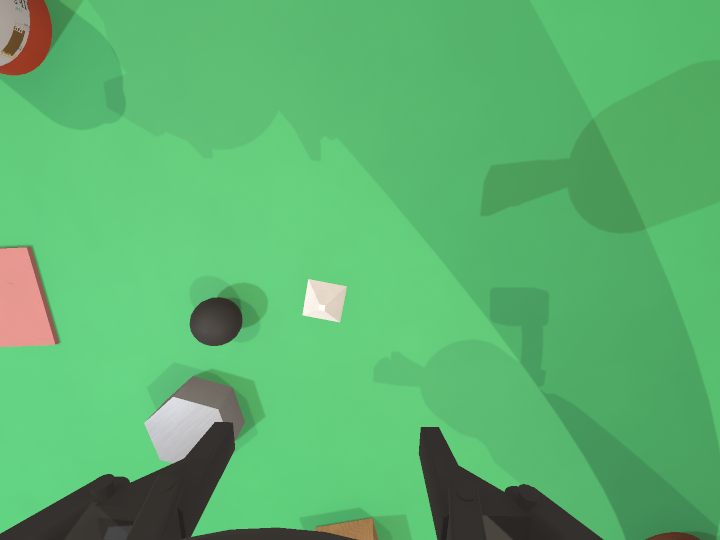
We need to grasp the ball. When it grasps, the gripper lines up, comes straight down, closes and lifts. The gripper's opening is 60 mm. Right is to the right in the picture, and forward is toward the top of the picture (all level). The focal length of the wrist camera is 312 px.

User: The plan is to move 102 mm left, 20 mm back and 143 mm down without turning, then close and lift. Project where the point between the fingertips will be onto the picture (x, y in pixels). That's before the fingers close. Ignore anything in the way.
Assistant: [218, 322]

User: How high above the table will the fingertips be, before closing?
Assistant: 20 mm

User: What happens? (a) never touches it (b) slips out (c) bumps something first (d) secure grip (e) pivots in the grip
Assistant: d

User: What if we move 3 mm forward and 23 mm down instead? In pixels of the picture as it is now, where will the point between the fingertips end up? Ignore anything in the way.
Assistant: [333, 386]

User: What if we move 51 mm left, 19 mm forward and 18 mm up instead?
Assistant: [116, 426]

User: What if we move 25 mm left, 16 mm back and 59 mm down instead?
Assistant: [293, 378]

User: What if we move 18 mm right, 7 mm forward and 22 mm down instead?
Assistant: [379, 380]

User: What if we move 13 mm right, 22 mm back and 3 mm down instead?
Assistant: [365, 486]

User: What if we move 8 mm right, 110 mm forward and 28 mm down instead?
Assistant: [353, 91]

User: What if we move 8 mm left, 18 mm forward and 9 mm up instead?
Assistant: [294, 406]

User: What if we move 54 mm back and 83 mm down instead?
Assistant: [343, 410]
